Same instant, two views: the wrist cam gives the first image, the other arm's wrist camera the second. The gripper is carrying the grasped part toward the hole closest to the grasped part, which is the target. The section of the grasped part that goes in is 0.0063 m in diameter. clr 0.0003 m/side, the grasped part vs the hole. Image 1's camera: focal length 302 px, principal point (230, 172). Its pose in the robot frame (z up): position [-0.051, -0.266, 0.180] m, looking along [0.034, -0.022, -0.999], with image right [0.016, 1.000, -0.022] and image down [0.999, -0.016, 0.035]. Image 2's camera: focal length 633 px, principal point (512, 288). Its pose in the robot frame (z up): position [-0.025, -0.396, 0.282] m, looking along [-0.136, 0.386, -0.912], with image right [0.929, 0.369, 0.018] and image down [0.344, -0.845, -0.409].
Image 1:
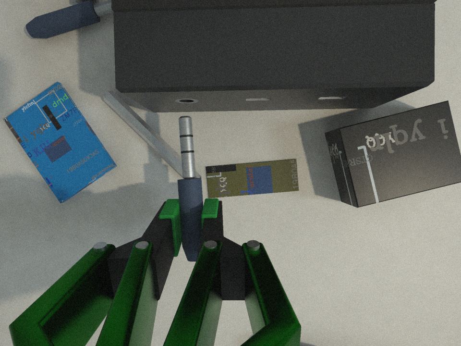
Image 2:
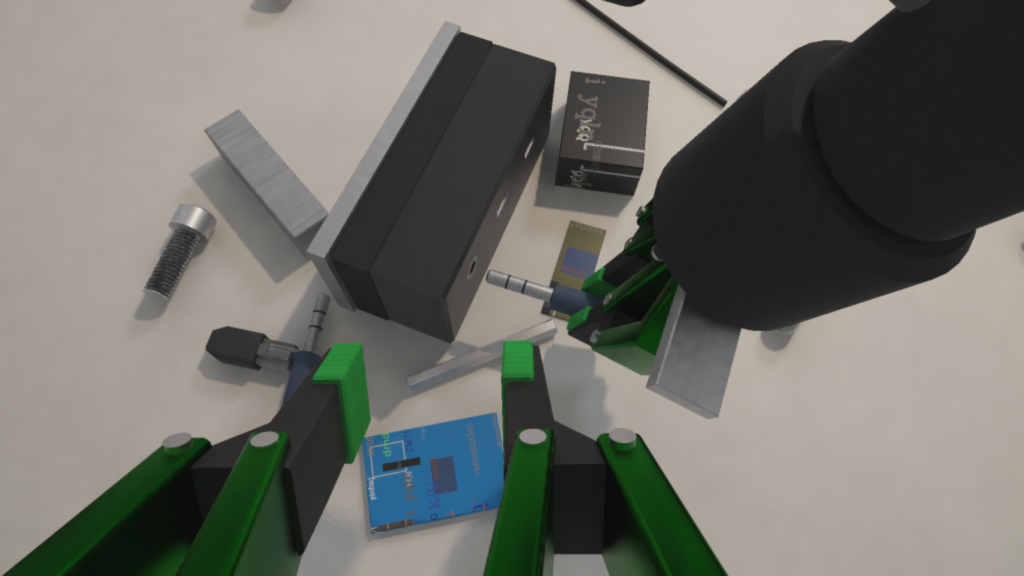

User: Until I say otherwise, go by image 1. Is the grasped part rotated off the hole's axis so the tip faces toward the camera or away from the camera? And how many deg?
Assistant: away, 1 degree
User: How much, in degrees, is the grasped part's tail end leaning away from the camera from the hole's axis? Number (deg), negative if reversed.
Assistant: -1
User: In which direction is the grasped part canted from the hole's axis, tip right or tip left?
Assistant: left
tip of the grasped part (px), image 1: (184, 116)
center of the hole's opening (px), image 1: (186, 100)
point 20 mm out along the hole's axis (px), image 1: (187, 142)
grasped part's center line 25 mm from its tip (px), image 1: (188, 168)
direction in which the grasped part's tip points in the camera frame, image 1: [-0.07, -1.00, -0.03]
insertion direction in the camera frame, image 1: [-0.02, -1.00, -0.03]
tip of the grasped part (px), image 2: (487, 275)
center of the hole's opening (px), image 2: (472, 267)
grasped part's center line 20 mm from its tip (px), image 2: (531, 289)
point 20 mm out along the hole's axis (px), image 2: (515, 283)
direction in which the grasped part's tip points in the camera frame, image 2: [-0.95, -0.30, 0.12]
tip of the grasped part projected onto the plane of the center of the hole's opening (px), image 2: (471, 269)
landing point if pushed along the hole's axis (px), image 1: (184, 101)
